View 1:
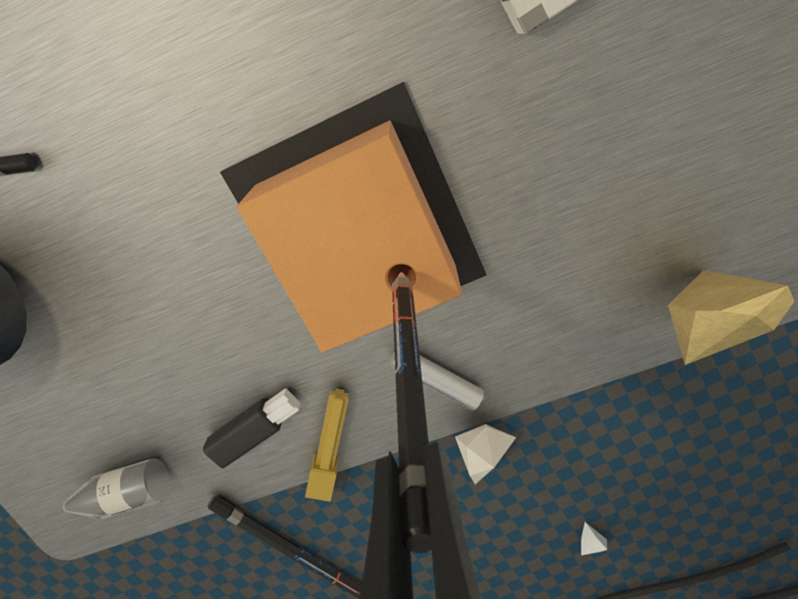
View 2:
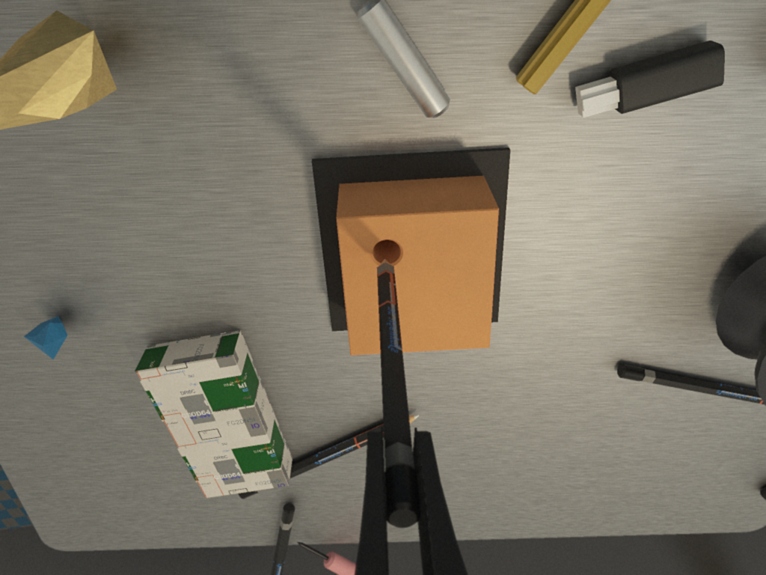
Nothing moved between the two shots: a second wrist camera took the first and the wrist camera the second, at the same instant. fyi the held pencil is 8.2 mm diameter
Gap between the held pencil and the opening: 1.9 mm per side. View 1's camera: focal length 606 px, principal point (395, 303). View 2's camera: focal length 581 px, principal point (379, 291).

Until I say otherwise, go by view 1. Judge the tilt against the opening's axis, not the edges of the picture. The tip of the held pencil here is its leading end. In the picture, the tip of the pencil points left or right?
left
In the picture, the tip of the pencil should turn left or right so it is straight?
right
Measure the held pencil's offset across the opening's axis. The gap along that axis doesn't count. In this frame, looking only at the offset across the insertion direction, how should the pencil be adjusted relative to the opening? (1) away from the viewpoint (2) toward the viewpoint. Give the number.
1
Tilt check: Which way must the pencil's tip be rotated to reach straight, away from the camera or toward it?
The tip must be rotated 4° away from the camera.
